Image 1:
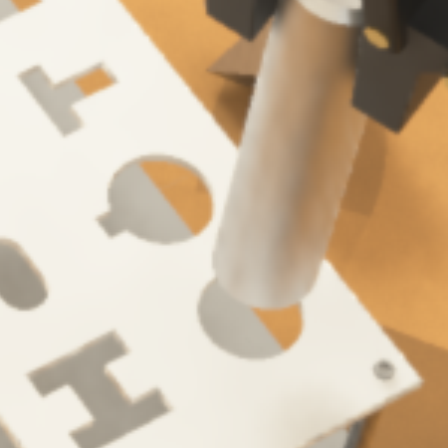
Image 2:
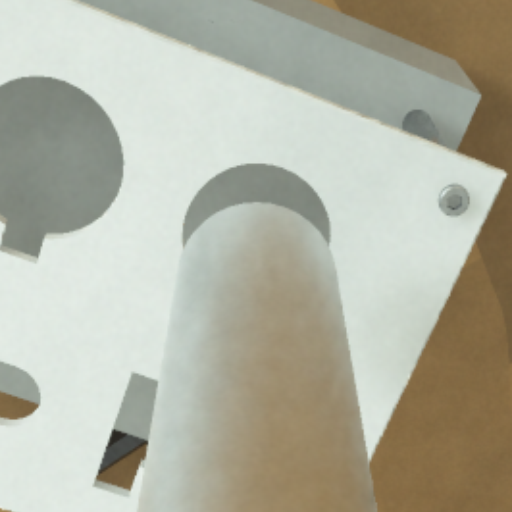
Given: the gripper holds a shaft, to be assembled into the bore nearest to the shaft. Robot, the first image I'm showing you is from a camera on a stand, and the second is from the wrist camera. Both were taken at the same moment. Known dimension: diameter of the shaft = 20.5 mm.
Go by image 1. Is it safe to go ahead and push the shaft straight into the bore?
Yes. It's lined up and straight, so push it straight in.
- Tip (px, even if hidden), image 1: (263, 269)
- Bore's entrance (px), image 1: (251, 313)
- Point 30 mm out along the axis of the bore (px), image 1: (274, 229)
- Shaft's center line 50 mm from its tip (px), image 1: (306, 119)
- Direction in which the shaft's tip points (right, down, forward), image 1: [-0.05, 0.56, 0.82]
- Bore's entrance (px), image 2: (256, 239)
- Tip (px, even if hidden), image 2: (256, 277)
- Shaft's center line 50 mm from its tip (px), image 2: (256, 454)
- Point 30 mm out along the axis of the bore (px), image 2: (256, 316)
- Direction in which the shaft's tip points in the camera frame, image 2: [0.00, -0.54, 0.84]
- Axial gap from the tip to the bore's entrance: 16.1 mm
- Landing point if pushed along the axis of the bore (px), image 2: (256, 239)
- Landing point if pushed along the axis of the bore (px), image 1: (251, 313)
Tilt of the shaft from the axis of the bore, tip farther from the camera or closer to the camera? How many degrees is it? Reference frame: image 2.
0°
